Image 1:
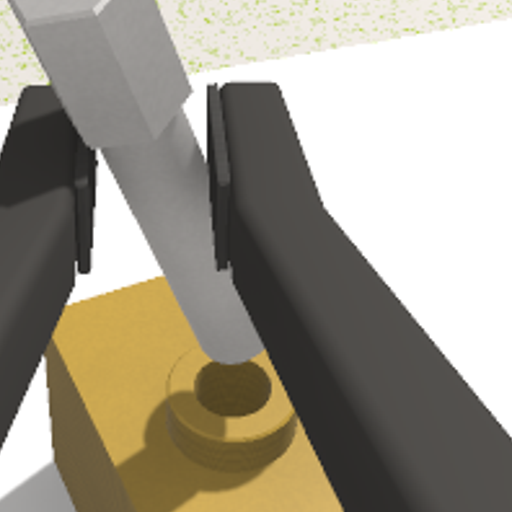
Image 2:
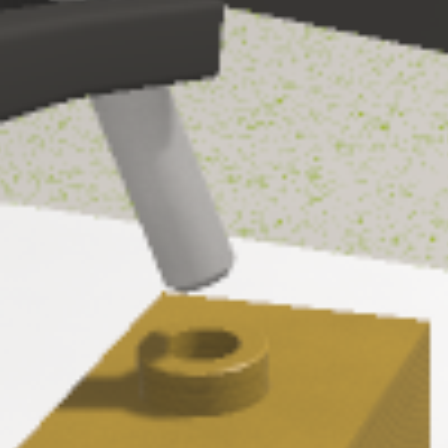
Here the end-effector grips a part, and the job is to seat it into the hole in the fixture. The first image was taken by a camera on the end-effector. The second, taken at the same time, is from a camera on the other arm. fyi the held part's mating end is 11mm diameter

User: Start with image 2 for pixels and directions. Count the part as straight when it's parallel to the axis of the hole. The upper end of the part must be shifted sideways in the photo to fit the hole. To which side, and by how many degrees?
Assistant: Right, 18°
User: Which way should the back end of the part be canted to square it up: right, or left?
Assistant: It should be canted right.
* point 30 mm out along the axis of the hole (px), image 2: (193, 152)
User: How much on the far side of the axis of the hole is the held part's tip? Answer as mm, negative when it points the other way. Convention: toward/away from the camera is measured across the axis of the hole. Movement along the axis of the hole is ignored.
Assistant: -0.2
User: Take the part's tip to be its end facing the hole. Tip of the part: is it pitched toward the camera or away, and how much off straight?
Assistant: Toward, 6°
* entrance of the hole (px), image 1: (232, 386)
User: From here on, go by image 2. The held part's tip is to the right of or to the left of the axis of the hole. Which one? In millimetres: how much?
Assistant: right, 0.6 mm
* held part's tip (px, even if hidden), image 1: (238, 335)
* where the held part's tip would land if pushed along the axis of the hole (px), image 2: (206, 345)
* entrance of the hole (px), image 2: (202, 344)
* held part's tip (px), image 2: (203, 279)
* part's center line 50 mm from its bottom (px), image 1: (127, 98)
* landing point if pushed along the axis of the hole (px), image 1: (236, 385)
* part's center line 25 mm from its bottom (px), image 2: (141, 122)
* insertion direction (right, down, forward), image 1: [-0.01, 0.81, 0.58]
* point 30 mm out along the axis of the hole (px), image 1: (238, 233)
